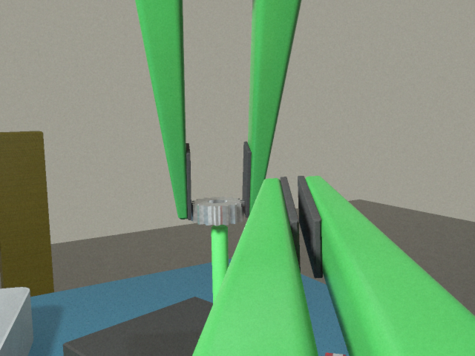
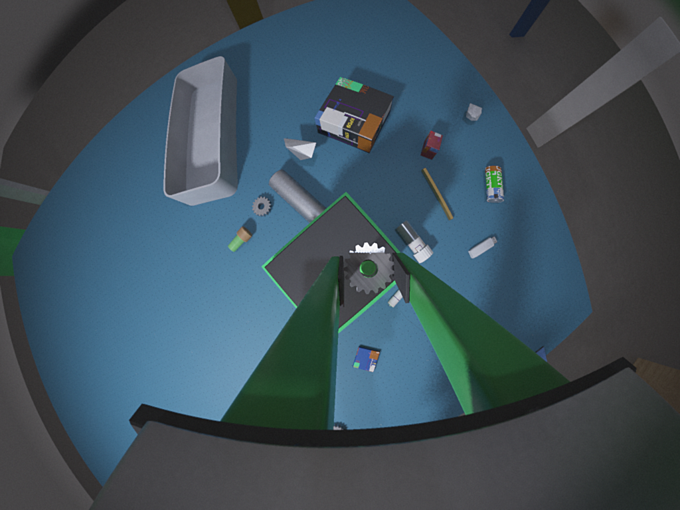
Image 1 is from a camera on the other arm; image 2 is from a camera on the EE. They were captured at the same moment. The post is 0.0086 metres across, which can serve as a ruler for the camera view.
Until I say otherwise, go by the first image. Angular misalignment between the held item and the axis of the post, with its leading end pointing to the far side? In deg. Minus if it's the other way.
+0.2
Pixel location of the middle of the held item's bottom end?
(218, 219)
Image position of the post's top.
(219, 225)
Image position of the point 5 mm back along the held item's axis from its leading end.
(217, 209)
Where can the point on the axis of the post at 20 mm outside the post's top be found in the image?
(218, 187)
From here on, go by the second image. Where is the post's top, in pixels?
(368, 268)
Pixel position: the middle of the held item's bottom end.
(367, 268)
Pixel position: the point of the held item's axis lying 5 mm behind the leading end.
(368, 268)
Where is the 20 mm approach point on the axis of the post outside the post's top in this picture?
(371, 268)
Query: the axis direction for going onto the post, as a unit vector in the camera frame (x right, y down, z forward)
[0.04, 0.04, 1.00]
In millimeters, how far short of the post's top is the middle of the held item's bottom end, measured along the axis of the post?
3.3 mm
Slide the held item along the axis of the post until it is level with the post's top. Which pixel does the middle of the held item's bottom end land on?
(367, 268)
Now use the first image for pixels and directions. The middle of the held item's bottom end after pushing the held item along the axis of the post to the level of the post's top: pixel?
(218, 225)
